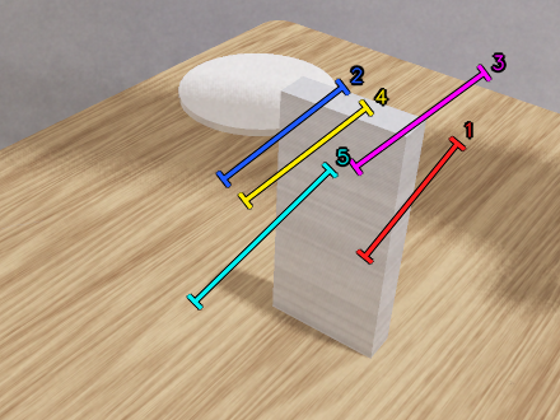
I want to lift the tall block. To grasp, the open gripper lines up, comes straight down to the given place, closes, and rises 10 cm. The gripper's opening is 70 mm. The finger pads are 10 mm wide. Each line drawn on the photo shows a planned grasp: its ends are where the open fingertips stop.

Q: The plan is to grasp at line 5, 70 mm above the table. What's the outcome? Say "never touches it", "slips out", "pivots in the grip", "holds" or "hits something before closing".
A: hits something before closing
